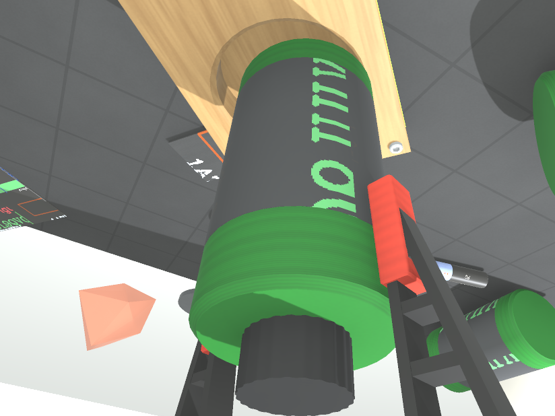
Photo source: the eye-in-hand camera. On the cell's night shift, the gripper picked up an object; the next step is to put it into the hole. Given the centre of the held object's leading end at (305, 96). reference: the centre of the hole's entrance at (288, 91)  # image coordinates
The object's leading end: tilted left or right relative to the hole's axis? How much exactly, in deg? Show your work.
Leading end at (305, 96)
50 mm back along its center line: (302, 199)
If it were straight, that would be at (307, 202)
The difference has a component of 5.1 px left
At about 3.48 px/mm, that's 5.1 / 3.48 = 1.5 mm
Its rear end leans asin(1.5 / 50) = 2° that way, so its leading end points right
=> right, 2 degrees

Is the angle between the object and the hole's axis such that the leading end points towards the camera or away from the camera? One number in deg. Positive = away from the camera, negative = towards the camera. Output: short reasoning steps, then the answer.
Leading end at (305, 96)
50 mm back along its center line: (302, 199)
If it were straight, that would be at (307, 202)
The difference has a component of 3.5 px towards the camera
At about 2.19 px/mm, that's 3.5 / 2.19 = 1.6 mm
Its rear end leans asin(1.6 / 50) = 2° that way, so its leading end points away from the camera
=> 2

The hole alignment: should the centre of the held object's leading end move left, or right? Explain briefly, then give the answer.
Leading end at (305, 96), hole at (288, 91)
Gap along the axis ≈ 1.1 mm
Pushed straight in, it lands at (305, 94)
Its miss has a component of 17.1 px right
Scale that way ≈ 2.72 px/mm
Offset = 17.1 / 2.72 = 6.3 mm
=> left
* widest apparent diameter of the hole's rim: 146 px
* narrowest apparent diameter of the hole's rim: 119 px
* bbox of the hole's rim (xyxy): [215, 24, 361, 144]
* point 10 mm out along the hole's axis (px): (288, 108)
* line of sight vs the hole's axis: 37 degrees
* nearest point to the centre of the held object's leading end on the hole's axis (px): (288, 93)
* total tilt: 2 degrees
